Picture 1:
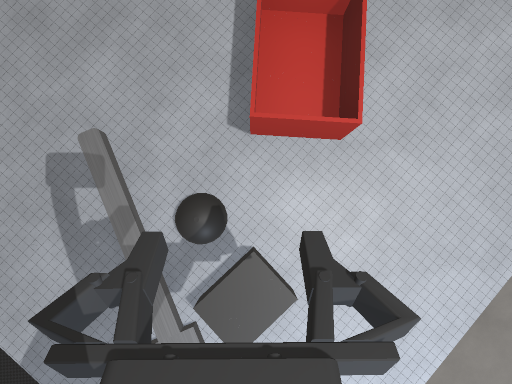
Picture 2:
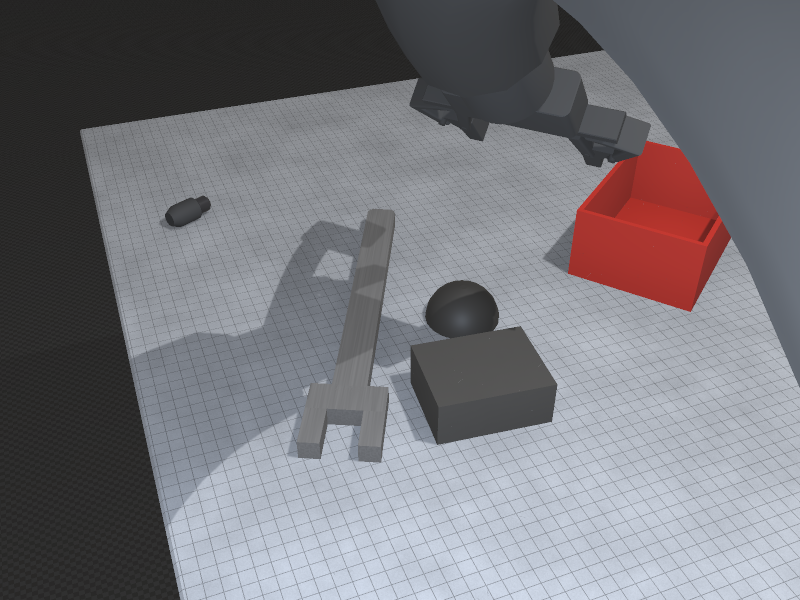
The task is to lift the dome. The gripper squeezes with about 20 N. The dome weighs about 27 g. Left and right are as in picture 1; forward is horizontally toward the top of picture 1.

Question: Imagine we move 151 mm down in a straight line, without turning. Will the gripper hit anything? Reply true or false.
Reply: true
